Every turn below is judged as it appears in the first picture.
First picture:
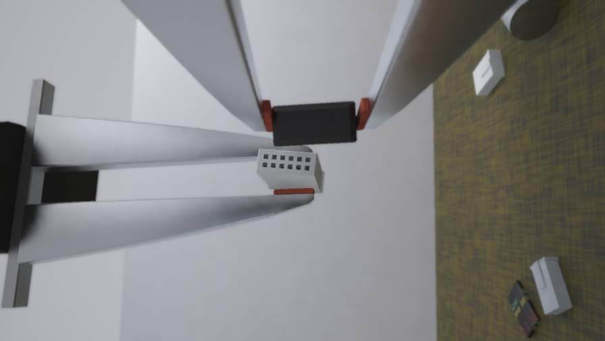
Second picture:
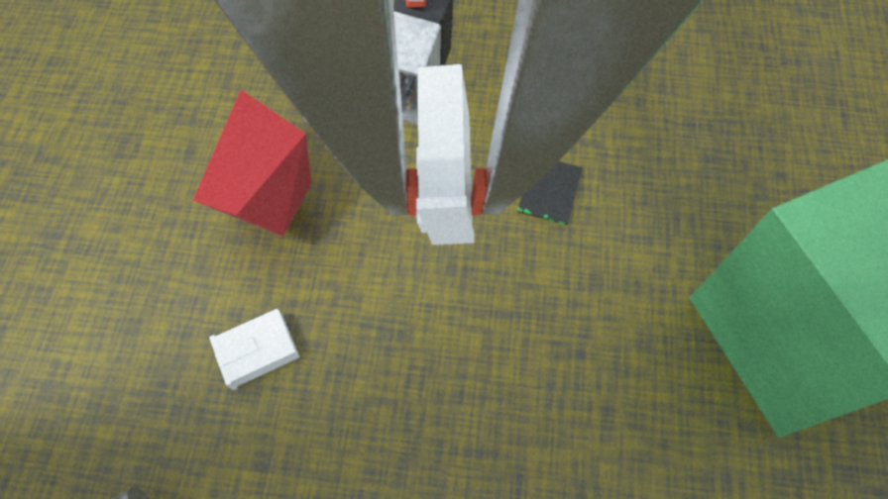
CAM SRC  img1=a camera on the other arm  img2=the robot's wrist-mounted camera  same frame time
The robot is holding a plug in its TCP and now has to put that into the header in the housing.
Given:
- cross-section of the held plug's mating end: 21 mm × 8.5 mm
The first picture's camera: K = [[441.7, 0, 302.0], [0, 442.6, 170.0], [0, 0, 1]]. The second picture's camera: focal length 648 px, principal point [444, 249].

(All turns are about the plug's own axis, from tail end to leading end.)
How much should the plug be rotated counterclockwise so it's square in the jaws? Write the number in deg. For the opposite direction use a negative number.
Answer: 7

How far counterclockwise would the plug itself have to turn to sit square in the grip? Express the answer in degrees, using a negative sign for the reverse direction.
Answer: 7
